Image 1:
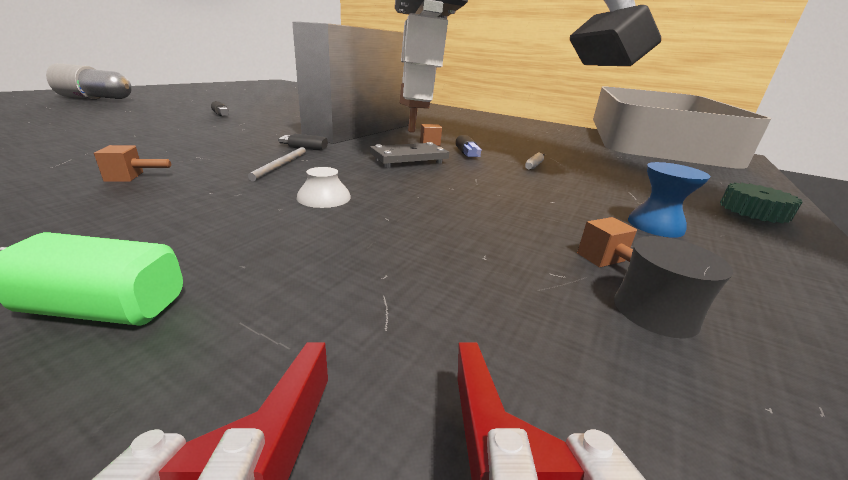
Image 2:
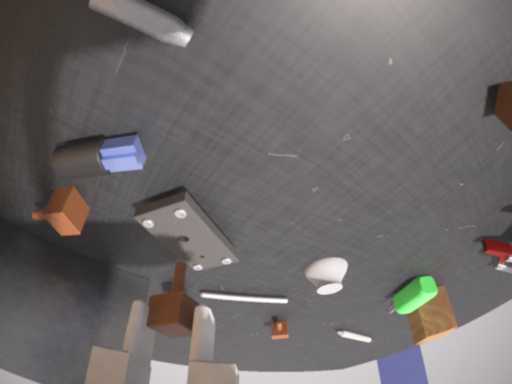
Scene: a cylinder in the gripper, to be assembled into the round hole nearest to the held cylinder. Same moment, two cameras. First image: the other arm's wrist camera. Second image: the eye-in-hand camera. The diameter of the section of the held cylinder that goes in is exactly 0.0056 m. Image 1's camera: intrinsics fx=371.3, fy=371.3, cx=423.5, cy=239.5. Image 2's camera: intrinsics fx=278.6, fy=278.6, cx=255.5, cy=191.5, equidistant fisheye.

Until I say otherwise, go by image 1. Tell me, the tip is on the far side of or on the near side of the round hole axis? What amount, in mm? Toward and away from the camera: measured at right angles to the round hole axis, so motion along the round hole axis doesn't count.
0.2 mm to the near side
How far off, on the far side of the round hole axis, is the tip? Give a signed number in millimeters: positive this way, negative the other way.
-0.2
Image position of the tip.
[411, 132]
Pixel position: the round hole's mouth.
[413, 147]
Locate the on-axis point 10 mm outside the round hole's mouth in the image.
[414, 135]
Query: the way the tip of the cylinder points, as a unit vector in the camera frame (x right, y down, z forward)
[-0.13, 0.88, 0.46]
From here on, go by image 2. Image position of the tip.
[181, 263]
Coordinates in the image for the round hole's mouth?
[183, 239]
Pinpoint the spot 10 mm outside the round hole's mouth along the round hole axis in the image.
[180, 256]
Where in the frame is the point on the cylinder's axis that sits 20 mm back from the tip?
[176, 300]
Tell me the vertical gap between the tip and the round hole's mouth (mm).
12.6
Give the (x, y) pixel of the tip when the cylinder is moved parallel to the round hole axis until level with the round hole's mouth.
[183, 241]
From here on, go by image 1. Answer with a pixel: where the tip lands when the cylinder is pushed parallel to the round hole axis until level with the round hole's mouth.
[410, 147]
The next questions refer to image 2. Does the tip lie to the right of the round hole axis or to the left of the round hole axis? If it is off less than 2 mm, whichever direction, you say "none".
none
